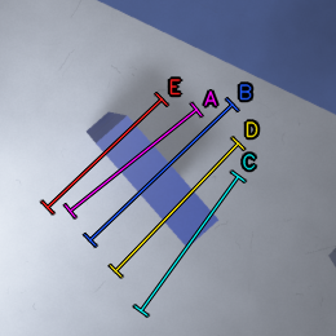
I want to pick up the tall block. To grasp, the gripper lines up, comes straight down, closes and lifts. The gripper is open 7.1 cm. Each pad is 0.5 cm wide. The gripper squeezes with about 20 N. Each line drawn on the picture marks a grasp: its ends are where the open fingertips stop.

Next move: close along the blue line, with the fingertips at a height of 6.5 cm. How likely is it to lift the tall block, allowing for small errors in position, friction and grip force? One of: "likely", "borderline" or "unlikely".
likely
